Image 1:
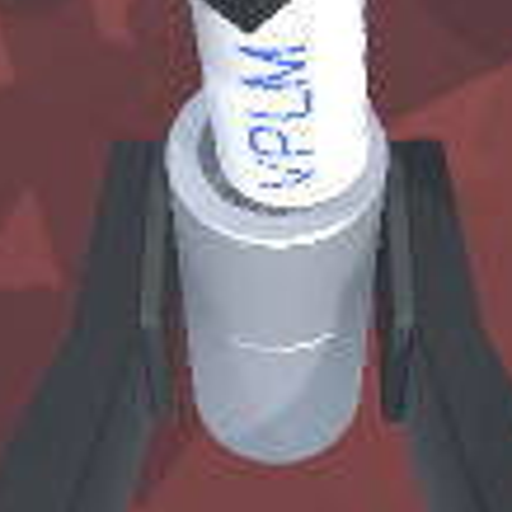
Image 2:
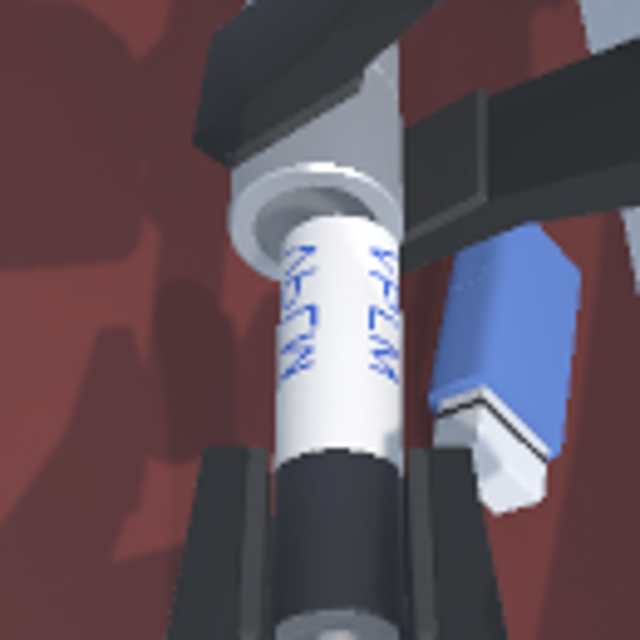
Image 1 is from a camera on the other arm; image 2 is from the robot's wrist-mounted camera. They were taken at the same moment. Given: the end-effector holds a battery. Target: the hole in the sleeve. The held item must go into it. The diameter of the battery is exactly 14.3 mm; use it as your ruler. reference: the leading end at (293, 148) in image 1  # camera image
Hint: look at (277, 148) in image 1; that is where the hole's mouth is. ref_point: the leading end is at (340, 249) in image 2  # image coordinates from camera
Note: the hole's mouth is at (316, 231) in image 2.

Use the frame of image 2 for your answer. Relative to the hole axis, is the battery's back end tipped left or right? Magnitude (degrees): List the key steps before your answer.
Leading end at (340, 249)
30 mm back along its center line: (338, 465)
If it were straight, that would be at (339, 450)
The difference has a component of 0.9 px left
At about 9.08 px/mm, that's 0.9 / 9.08 = 0.1 mm
Its back end leans asin(0.1 / 30) = 0° that way
Answer: 0°
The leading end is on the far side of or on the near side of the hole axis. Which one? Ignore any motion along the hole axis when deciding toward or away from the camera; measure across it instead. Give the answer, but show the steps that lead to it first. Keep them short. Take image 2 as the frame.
Image 2: leading end at (340, 249), hole at (316, 231)
Image 1: leading end at (293, 148), hole at (277, 148)
Let g be the gap along the axis, d the offset away from image 2's camera, and s the offset to the right in image 2
s ≈ 3.1 mm
In image 2 it looks 2.1 mm out along the axis: 0.72 g + 0.7 d - 0.01 s = 2.1
In image 1 it looks 1.5 mm across the axis (right is positive): -0.74 d - 0.67 s = 1.5
Solving: g = 7.7 mm, d = -4.8 mm
Answer: Near side
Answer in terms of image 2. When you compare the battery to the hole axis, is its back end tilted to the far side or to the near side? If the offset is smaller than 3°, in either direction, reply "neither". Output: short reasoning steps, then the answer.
If it were straight, the battery would be seen about 47° from end-on
It's seen about 53° from end-on
Its back end leans 53 - 47 = 6° to the far side, so its leading end points to the near side
Answer: Far side
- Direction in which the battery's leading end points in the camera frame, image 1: [0.08, 0.66, 0.75]
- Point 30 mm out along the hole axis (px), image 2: (312, 418)
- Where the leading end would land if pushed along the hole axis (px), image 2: (340, 204)
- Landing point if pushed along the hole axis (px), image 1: (292, 193)
